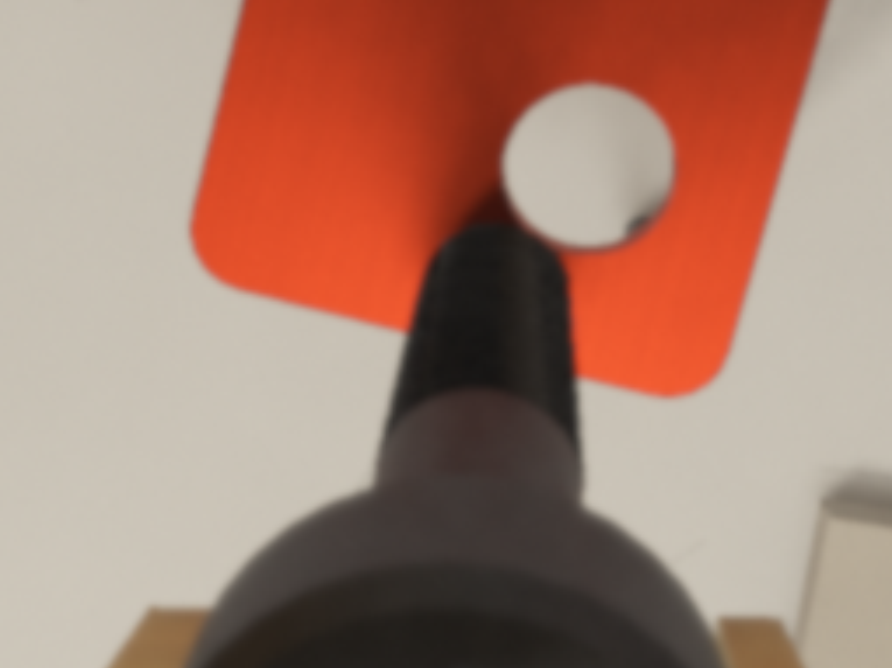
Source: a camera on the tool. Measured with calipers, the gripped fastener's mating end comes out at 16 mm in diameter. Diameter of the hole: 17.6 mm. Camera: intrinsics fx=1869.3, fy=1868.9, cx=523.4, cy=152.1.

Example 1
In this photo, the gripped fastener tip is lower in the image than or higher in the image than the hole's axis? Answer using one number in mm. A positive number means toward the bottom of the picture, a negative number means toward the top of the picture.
12.1
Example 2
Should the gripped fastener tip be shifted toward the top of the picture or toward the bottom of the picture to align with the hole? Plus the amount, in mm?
12.1 mm up
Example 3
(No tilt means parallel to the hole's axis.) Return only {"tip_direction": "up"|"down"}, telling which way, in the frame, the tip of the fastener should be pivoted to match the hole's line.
{"tip_direction": "down"}
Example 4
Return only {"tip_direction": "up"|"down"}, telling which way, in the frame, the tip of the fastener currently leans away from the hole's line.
{"tip_direction": "up"}
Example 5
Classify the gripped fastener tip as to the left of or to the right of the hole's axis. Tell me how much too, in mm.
9.7 mm left
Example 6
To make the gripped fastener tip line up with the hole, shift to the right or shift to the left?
Right
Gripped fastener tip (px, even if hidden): (494, 295)
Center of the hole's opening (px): (590, 171)
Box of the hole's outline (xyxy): [505, 87, 675, 255]
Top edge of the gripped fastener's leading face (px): (494, 225)
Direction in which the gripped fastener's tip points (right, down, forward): [0.01, -0.20, 0.98]
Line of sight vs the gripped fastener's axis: 16 deg
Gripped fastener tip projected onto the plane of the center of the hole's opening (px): (495, 288)
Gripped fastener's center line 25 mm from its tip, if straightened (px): (489, 360)
